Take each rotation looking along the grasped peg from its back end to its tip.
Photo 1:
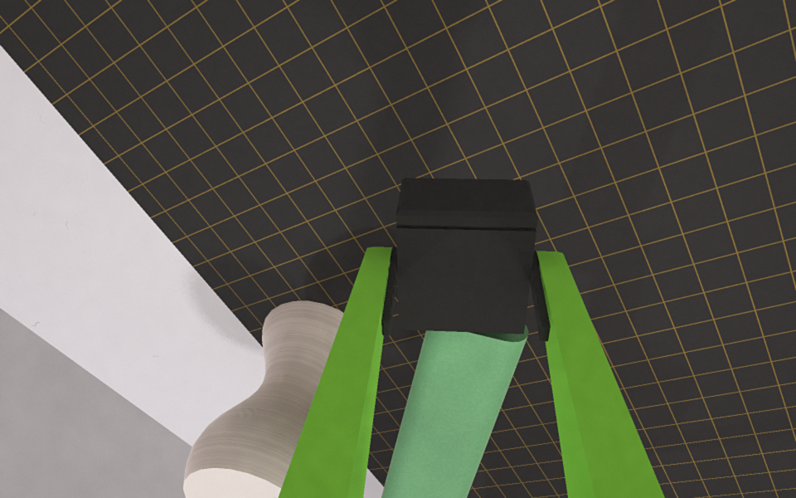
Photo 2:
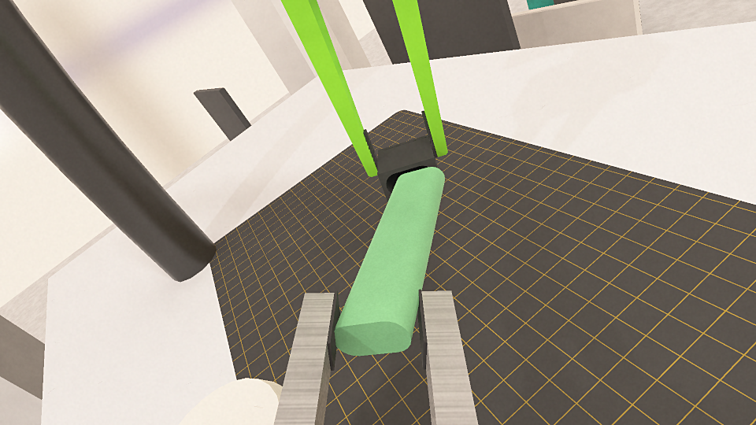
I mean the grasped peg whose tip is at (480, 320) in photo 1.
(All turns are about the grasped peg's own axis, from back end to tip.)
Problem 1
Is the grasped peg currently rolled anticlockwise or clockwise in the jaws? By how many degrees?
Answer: anticlockwise, 20°
